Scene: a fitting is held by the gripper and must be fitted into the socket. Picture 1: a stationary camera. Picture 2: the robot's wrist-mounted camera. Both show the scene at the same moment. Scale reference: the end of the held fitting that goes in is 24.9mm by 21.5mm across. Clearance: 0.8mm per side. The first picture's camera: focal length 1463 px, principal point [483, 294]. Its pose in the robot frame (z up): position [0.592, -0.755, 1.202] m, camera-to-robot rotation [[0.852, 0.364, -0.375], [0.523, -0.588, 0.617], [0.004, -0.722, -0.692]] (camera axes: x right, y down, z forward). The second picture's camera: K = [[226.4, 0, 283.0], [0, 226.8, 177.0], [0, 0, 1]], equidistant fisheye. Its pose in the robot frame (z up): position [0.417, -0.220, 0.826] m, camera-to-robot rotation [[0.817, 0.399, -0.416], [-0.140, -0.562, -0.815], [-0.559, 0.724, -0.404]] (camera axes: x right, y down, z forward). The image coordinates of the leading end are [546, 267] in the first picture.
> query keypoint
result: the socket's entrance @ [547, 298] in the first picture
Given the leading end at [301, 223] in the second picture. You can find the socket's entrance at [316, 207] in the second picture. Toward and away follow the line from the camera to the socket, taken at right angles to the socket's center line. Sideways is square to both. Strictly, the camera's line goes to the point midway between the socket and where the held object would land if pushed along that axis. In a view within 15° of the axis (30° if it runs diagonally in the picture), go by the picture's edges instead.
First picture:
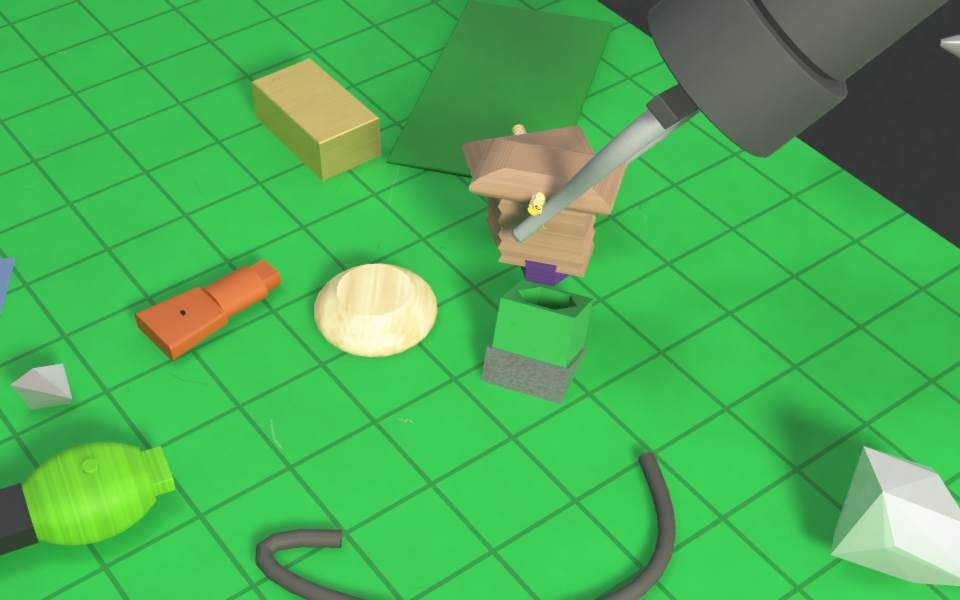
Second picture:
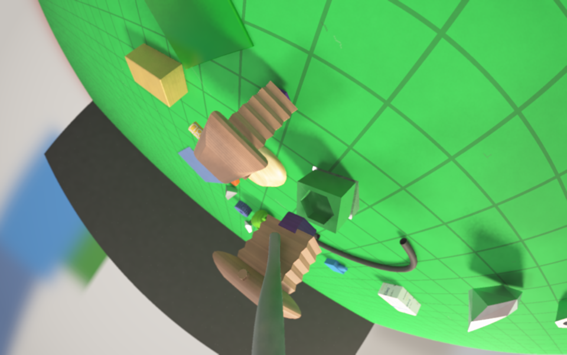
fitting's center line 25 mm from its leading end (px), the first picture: [547, 222]
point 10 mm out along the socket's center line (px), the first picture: [551, 276]
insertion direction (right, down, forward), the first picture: [-0.16, 0.93, 0.34]
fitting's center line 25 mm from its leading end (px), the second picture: [278, 254]
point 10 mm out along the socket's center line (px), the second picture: [308, 215]
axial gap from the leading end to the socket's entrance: 1.46 cm
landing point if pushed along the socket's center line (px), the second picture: [313, 211]
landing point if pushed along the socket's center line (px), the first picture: [540, 299]

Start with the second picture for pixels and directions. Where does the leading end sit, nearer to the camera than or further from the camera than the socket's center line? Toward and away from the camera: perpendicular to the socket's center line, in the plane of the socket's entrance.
further

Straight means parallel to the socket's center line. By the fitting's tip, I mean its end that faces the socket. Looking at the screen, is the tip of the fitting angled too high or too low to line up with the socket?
Too high

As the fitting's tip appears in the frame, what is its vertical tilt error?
Tip tilted up

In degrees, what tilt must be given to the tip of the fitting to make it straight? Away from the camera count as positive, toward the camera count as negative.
+22°

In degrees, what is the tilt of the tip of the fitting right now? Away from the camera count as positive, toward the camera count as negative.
-22°

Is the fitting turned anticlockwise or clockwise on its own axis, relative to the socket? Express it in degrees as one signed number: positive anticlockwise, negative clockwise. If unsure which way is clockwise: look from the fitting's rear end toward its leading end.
5

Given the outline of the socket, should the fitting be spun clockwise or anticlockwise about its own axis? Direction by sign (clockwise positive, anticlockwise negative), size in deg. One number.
5

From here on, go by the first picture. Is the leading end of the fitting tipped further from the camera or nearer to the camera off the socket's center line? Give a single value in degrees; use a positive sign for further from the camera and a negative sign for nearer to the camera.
24

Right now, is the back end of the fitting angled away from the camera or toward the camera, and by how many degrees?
Toward the camera, 24 degrees

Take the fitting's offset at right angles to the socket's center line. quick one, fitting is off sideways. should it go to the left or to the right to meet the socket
to the right

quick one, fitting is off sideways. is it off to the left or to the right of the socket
to the left
